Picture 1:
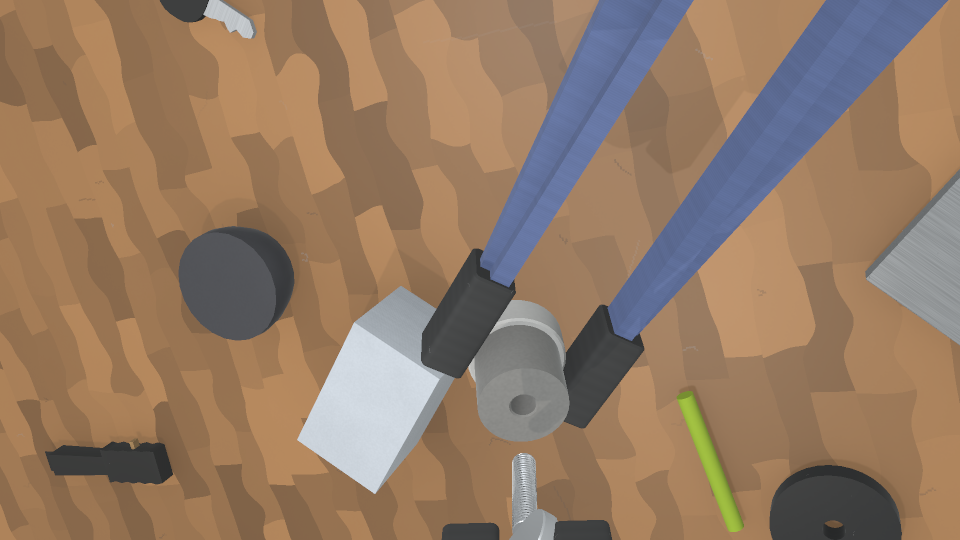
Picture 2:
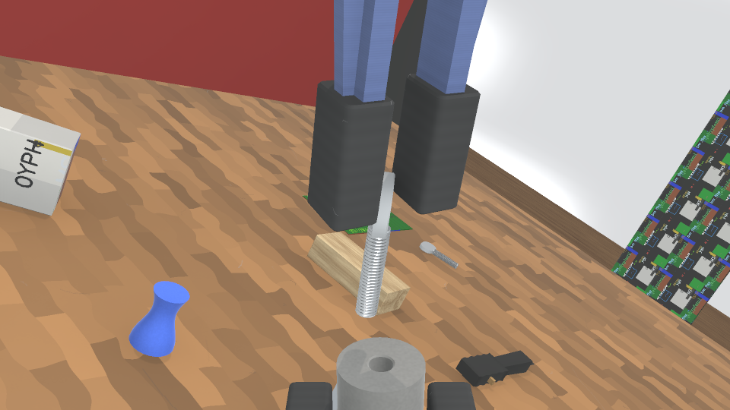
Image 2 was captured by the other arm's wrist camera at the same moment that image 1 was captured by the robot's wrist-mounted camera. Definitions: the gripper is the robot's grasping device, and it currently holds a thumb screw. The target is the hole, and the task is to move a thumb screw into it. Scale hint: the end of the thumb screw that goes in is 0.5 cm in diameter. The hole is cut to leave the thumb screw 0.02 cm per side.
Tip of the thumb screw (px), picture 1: (523,462)
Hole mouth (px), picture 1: (523,405)
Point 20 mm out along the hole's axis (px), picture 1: (532,470)
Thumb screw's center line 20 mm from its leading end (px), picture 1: (525,523)
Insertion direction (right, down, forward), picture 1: [-0.05, -0.49, 0.87]
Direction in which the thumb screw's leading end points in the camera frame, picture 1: [0.03, -0.37, 0.93]
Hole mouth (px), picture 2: (380,363)
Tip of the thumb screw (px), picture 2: (366,311)
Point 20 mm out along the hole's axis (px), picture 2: (381,284)
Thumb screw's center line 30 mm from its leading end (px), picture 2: (384,194)
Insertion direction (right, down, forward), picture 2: [0.00, 0.92, 0.40]
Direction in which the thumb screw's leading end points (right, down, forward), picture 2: [-0.13, 0.88, 0.46]
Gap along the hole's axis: 8.6 mm
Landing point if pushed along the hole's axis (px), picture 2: (365,343)
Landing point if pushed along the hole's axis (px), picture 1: (520,435)
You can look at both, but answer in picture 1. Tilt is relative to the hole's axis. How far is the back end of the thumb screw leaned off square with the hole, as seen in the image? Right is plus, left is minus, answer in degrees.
-4°
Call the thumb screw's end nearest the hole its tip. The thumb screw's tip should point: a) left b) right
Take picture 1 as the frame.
a
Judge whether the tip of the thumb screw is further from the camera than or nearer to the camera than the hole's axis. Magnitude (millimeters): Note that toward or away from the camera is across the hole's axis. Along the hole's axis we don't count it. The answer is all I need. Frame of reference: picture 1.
Further, 7.9 mm
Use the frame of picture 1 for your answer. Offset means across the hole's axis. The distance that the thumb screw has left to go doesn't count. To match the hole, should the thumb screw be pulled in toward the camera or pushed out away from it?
Pulled in
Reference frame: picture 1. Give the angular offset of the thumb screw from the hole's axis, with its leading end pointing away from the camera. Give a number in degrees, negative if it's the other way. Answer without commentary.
8
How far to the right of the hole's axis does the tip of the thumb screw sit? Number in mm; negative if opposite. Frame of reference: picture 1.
-1.6
